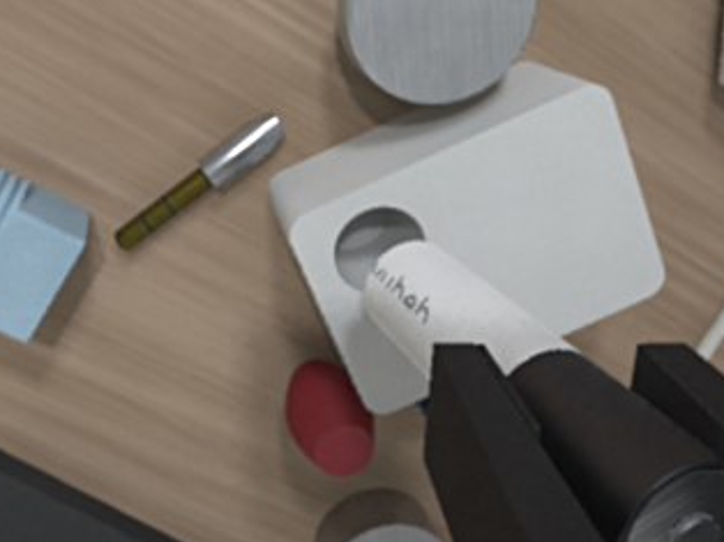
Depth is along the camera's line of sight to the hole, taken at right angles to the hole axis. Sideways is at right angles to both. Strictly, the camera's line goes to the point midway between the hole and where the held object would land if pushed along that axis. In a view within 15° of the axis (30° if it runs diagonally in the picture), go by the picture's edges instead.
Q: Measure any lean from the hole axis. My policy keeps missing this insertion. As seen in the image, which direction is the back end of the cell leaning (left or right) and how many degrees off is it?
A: Right, 7.1 degrees
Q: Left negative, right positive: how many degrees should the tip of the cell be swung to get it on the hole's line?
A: 7.1°
